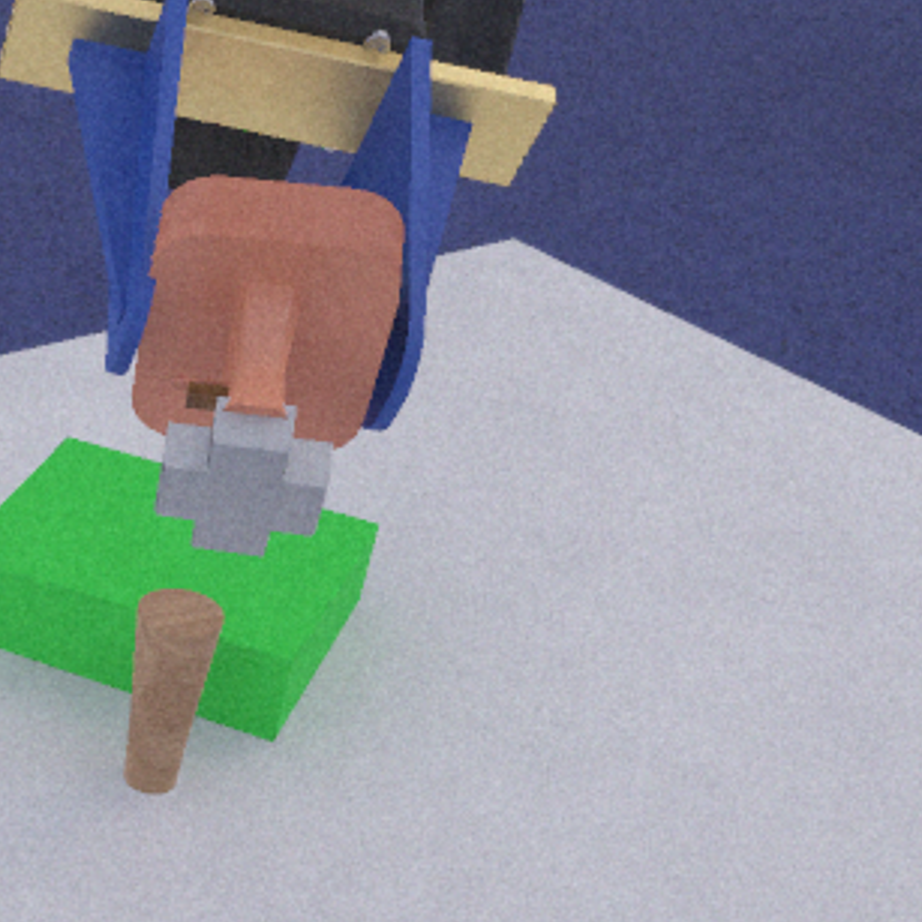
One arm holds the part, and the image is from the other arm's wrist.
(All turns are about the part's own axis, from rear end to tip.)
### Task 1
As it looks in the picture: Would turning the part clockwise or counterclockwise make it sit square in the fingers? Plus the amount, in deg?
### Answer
Clockwise, 11 degrees

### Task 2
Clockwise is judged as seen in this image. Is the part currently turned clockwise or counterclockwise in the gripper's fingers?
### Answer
Counterclockwise

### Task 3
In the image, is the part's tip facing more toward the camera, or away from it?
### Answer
Toward
